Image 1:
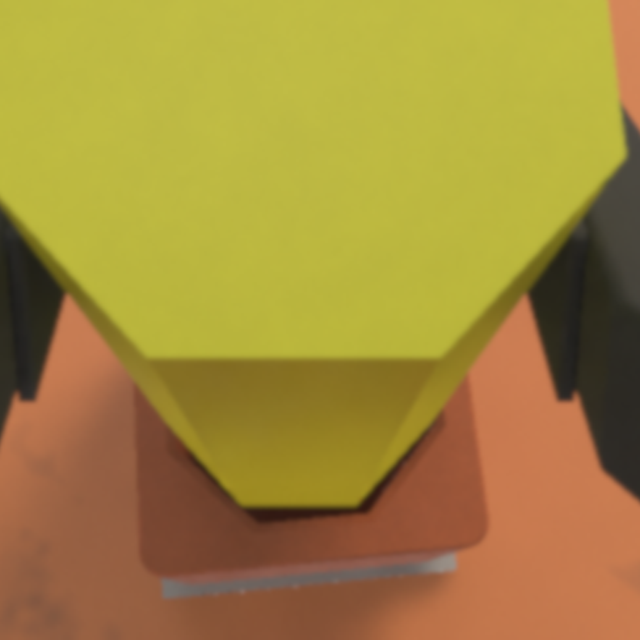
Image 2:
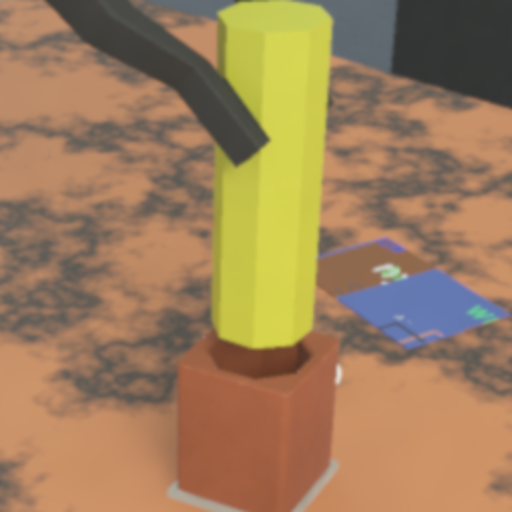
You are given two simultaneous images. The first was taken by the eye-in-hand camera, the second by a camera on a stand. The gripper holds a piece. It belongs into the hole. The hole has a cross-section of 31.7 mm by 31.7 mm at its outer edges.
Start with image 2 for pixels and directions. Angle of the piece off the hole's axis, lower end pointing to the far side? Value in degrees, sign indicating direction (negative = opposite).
-1
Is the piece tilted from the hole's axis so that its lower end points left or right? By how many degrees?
0°
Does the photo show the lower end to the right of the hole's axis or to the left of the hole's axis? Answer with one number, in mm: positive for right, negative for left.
0
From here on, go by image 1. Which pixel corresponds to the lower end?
[298, 363]
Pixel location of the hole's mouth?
[301, 378]
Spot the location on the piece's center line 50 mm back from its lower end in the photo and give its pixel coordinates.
[297, 266]
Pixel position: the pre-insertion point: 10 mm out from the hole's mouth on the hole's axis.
[302, 365]
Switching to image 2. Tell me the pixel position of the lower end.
[261, 324]
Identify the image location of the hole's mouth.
[259, 350]
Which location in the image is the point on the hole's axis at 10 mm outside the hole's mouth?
[260, 324]
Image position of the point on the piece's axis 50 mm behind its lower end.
[267, 180]
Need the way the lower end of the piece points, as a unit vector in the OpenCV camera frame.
[0.02, 0.84, 0.55]
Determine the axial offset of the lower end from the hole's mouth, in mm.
10 mm
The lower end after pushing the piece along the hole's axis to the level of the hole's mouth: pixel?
[260, 350]
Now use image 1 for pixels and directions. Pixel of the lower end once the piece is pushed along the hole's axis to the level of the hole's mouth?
[297, 377]
